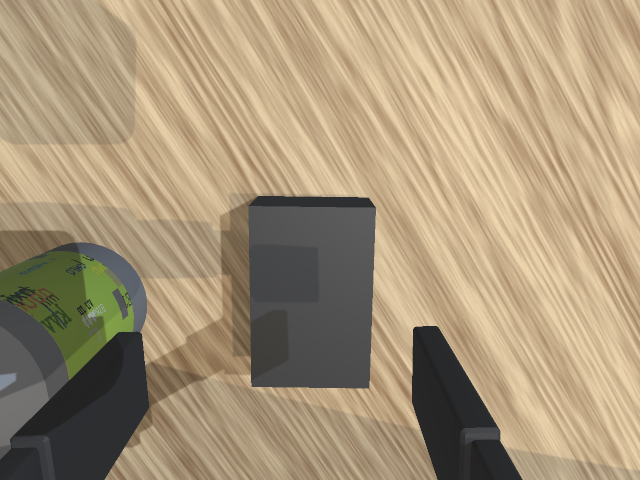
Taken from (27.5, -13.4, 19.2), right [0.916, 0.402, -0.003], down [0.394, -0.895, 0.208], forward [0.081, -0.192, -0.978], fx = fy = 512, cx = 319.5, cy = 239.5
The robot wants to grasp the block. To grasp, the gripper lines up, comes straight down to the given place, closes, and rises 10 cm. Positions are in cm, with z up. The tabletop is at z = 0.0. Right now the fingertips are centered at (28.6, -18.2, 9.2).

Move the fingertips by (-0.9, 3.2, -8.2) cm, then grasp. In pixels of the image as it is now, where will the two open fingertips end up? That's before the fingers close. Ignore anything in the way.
(229, 177) and (388, 173)

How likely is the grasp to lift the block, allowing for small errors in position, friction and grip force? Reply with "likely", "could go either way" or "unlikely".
could go either way

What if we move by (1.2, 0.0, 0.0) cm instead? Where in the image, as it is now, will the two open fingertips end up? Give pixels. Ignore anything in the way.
(199, 391) and (463, 386)

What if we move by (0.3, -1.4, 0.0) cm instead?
(139, 430) and (398, 425)
